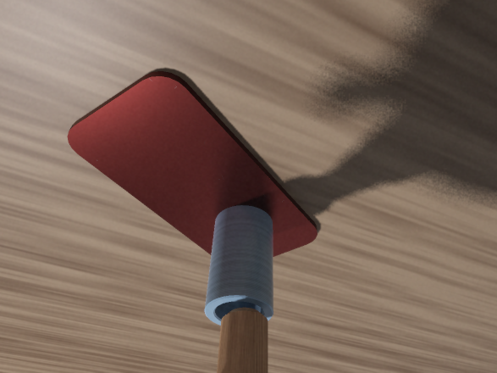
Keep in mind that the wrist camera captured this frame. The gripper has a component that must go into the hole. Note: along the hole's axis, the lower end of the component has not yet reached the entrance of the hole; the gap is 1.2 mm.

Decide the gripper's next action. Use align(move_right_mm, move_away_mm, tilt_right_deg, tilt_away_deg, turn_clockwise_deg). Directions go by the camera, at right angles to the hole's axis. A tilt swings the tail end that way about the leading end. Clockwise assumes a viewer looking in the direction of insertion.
align(-1.7, 1.7, 0, 0, 0)

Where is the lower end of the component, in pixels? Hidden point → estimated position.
[245, 315]

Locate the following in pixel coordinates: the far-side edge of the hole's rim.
[238, 324]

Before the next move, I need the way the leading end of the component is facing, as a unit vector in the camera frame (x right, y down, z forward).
[0.00, -0.69, 0.72]

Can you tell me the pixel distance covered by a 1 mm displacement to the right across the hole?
3.4

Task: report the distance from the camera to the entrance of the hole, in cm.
12.6 cm

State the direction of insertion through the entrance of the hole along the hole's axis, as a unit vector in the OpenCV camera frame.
[0.00, -0.70, 0.72]

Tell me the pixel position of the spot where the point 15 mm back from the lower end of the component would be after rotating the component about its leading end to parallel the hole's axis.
[242, 370]

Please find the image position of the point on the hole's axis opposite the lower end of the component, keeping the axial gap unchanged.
[238, 317]
